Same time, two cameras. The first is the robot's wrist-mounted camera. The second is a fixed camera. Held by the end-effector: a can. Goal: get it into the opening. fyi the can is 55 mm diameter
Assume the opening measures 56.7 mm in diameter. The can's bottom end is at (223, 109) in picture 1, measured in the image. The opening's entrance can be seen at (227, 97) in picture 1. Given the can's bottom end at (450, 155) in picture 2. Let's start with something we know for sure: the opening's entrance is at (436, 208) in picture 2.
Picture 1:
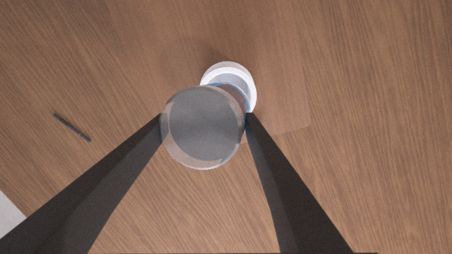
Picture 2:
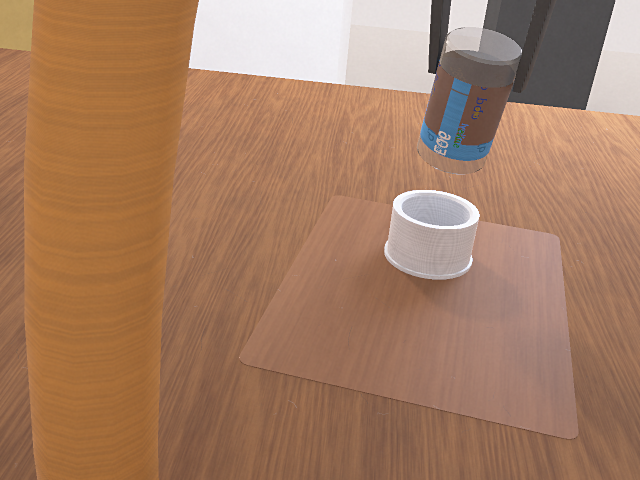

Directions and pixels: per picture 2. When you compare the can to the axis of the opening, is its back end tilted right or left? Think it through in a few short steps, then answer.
Leading end at (450, 155)
50 mm back along its center line: (467, 99)
If it were straight, that would be at (461, 93)
The difference has a component of 7.0 px right
At about 1.36 px/mm, that's 7.0 / 1.36 = 5.1 mm
Its back end leans asin(5.1 / 50) = 6° that way, so its leading end points left
So: right
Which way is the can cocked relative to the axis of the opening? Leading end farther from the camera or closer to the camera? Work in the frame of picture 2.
farther
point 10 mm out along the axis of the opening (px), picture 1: (227, 99)
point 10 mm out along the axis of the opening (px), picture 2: (438, 197)
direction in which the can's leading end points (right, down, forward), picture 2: [-0.13, 0.74, 0.66]
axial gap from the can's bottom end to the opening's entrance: 48.0 mm
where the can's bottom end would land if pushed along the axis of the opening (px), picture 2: (440, 209)
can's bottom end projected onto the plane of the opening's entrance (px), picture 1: (224, 97)
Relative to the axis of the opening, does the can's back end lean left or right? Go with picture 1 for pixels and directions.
left
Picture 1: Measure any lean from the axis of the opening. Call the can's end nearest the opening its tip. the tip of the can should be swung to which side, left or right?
left
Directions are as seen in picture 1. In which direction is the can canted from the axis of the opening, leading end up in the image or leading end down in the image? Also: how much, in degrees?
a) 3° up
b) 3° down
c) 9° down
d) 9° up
c
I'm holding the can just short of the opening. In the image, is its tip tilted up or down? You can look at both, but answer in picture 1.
Down
